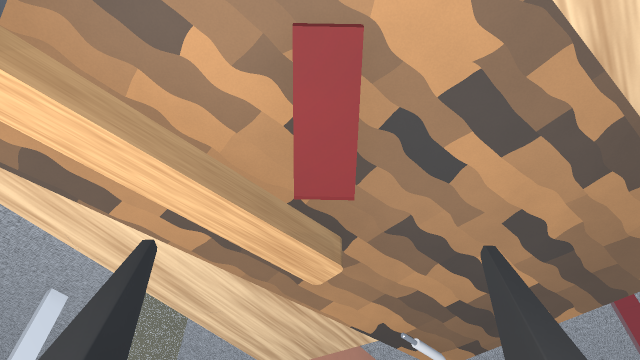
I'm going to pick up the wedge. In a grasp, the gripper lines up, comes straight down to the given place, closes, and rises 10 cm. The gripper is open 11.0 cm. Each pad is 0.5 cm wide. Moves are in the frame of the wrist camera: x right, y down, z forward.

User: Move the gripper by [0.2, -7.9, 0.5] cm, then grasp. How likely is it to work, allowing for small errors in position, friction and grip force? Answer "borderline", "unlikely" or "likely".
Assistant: unlikely
